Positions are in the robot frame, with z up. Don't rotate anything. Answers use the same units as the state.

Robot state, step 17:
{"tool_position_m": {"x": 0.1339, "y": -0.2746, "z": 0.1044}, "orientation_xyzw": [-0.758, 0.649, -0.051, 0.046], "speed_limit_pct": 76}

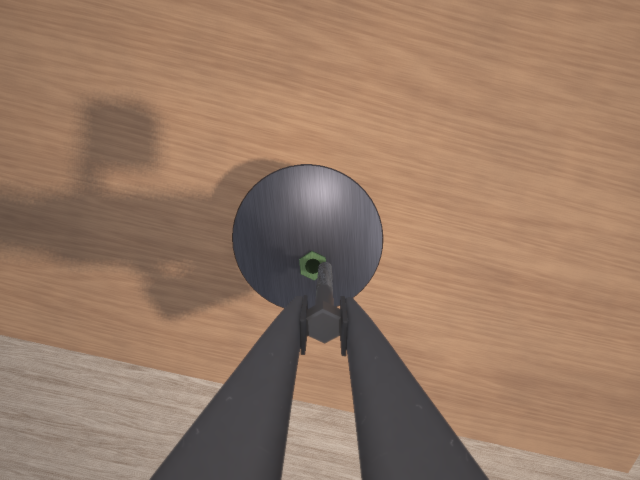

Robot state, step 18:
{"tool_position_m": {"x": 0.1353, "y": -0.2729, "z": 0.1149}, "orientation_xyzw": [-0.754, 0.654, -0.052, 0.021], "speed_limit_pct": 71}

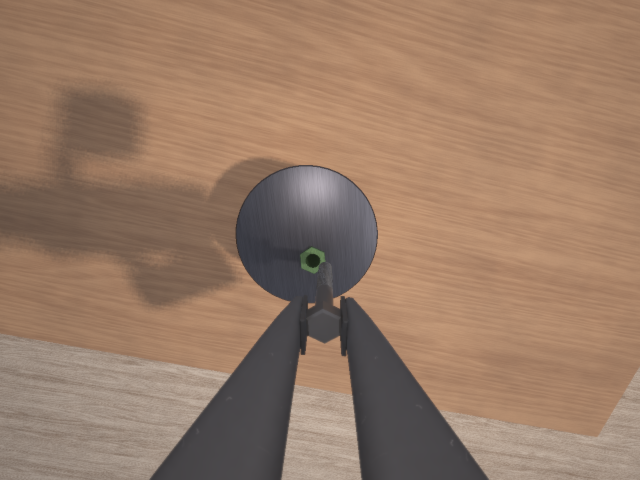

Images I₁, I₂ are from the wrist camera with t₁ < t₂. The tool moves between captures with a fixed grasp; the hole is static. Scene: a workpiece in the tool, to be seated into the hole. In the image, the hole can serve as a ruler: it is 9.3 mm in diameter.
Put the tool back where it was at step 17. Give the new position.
{"x": 0.1339, "y": -0.2746, "z": 0.1044}
